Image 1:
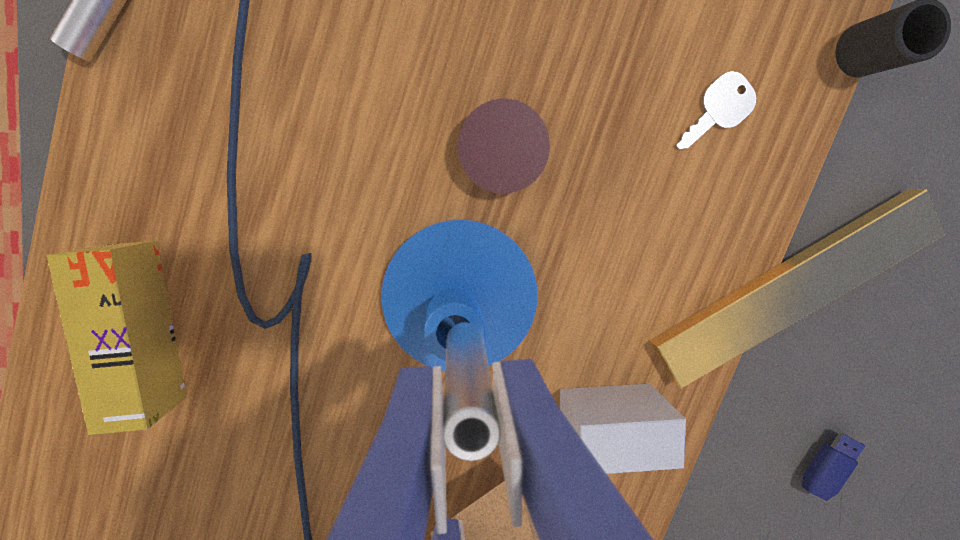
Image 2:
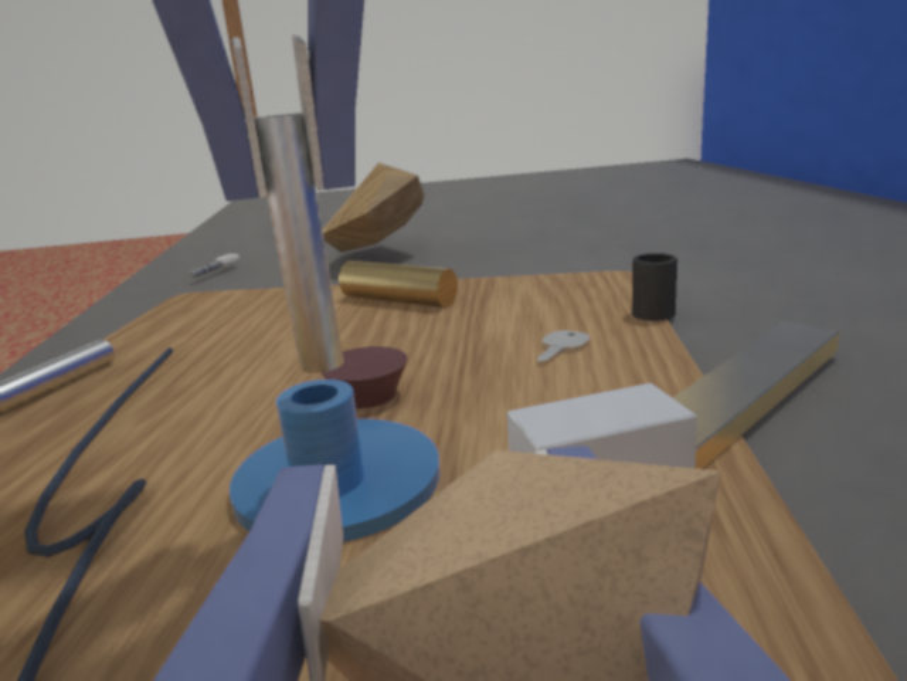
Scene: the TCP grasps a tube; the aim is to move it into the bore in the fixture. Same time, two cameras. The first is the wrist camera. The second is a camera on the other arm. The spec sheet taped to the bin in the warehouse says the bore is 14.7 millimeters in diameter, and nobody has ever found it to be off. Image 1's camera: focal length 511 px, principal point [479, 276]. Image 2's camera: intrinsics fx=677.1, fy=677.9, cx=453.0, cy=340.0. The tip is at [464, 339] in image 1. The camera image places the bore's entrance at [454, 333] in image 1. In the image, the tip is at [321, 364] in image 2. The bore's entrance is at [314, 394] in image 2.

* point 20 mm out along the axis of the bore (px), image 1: [455, 349]
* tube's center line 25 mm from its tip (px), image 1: [466, 363]
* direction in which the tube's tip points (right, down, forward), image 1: [-0.05, -0.18, 0.98]
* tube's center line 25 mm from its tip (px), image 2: [308, 286]
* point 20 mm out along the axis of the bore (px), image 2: [304, 334]
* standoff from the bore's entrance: 10 mm
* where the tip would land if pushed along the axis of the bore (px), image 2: [325, 392]
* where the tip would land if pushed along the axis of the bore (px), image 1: [463, 332]

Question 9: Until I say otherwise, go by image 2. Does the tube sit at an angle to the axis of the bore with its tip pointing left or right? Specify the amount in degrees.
1 deg right
